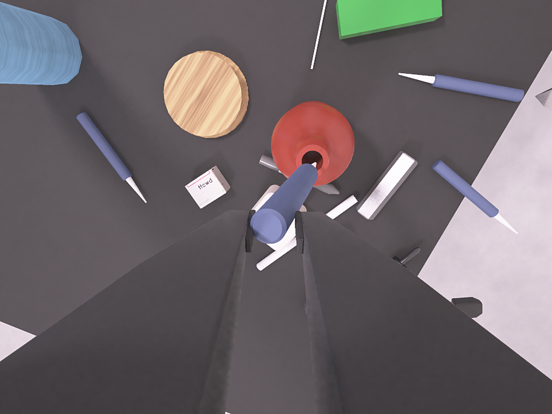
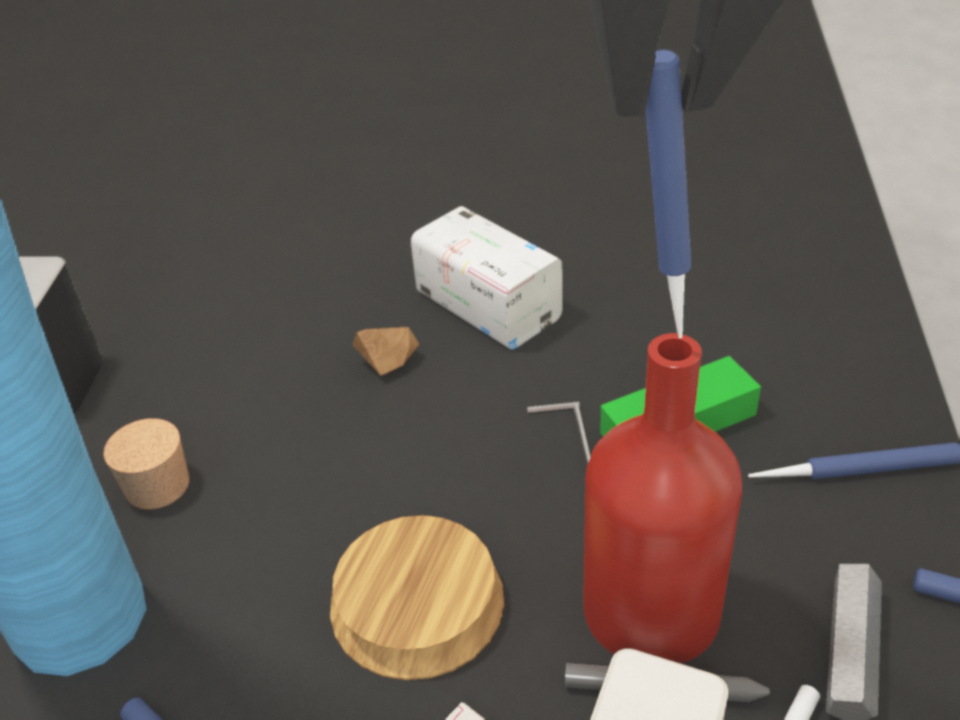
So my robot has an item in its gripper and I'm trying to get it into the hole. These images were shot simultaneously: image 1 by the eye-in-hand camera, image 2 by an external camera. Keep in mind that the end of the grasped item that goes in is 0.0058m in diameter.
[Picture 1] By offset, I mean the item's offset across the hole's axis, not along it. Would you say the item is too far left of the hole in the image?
No
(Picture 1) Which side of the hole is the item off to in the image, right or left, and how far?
Right, 2 mm
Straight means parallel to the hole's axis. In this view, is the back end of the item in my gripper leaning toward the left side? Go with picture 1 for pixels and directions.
Yes
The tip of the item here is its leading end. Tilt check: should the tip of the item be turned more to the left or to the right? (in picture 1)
left
